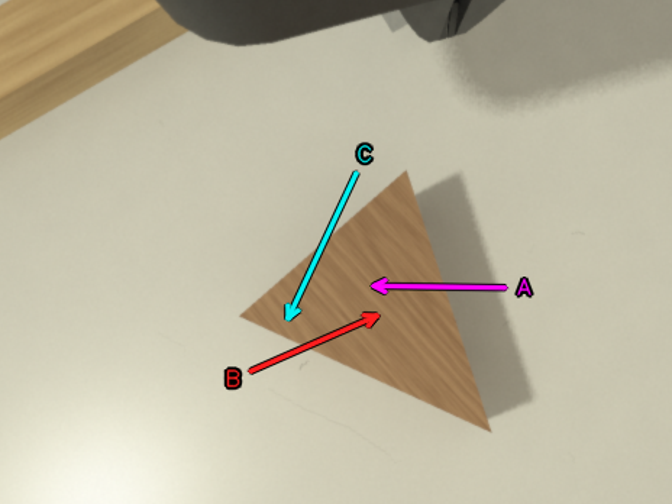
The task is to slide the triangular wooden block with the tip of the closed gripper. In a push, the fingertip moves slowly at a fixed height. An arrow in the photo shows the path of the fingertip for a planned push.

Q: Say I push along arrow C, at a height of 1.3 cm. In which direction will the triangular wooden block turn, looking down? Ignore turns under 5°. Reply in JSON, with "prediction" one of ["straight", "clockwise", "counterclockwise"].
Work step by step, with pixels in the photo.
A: The push goes from (356, 173) to (288, 318).
In the photo, it goes mostly down.
The center of mass is at (381, 310).
The push's line passes left of the center of mass.
Pushing down, left of the center of mass, turns it counterclockwise.
Answer: {"prediction": "counterclockwise"}
